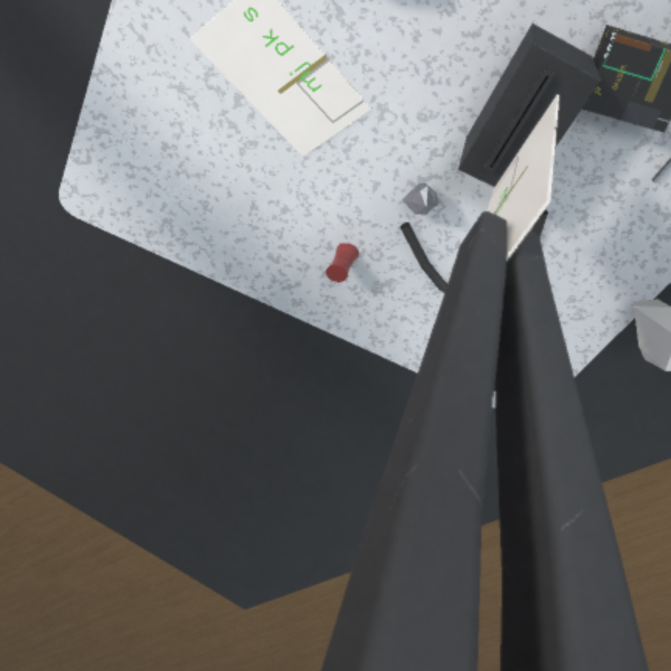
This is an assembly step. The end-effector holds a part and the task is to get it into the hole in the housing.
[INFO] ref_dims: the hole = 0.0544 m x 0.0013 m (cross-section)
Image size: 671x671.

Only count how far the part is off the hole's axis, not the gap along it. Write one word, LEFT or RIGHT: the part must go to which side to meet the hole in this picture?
LEFT

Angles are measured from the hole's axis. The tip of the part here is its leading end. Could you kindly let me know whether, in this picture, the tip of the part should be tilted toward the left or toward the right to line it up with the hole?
The tip should be tilted toward the left.

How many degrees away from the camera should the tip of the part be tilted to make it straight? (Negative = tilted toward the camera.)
-3°

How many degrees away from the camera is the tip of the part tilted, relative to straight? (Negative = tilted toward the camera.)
3°
